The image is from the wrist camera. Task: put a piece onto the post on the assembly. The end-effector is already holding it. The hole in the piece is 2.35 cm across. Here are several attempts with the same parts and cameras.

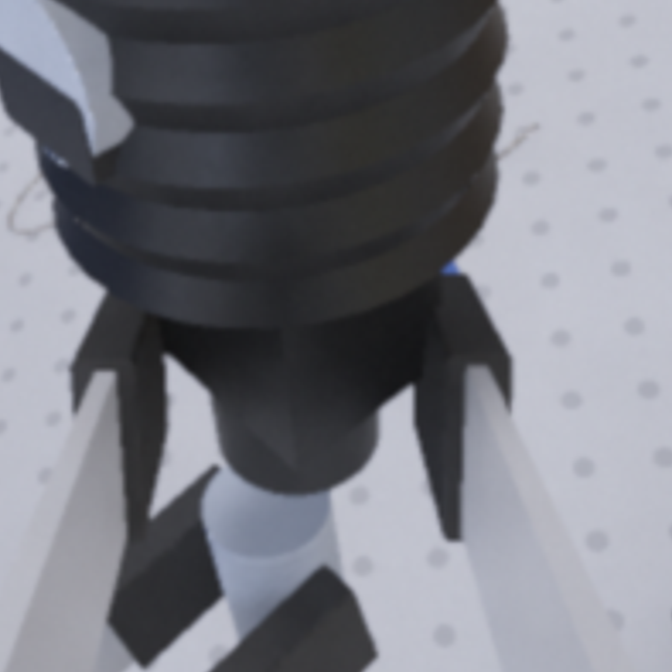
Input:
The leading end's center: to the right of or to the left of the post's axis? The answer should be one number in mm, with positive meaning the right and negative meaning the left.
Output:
7.7

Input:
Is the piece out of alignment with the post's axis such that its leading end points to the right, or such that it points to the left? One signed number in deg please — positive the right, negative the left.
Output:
-3

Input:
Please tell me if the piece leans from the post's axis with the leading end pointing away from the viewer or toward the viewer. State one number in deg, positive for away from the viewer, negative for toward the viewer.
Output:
2
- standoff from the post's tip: 18.3 mm

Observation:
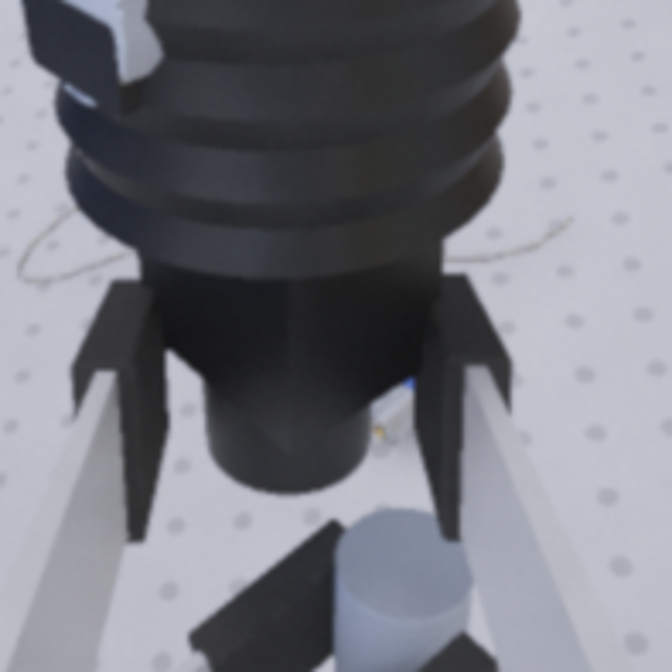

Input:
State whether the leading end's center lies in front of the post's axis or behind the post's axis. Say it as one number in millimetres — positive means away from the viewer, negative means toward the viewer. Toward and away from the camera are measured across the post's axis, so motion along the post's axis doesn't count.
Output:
8.3

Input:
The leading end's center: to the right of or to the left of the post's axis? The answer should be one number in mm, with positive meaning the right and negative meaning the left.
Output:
-19.2

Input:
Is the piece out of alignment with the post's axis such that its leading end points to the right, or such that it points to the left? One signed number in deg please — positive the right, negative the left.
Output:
0

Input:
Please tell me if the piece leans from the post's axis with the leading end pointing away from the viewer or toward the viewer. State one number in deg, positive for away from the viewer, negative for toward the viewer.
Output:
0
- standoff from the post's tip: 19.2 mm

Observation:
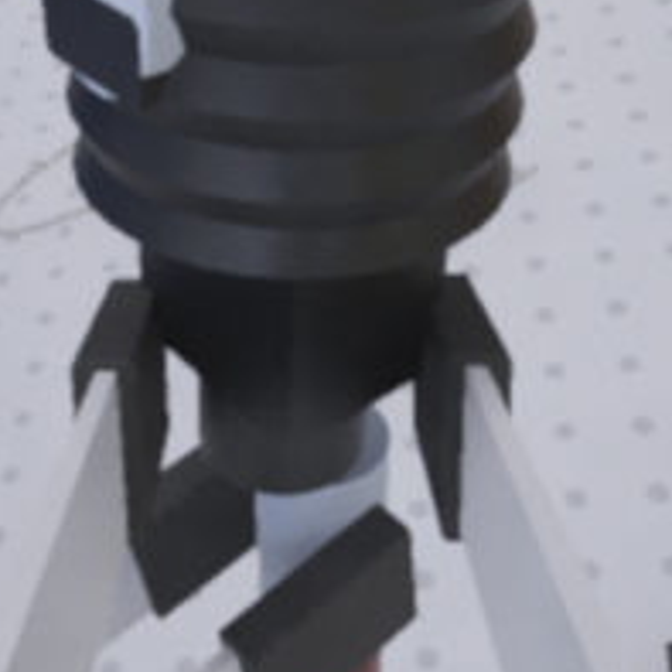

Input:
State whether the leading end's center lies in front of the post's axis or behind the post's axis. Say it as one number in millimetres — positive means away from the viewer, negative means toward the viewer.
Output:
-3.1

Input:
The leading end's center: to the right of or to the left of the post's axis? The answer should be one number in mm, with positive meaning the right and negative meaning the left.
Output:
-6.5

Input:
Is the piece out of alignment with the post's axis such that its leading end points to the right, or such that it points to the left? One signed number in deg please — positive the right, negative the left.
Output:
-3

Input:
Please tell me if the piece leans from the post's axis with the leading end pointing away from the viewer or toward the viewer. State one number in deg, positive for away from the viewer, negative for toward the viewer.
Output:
0
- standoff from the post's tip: 3.2 mm
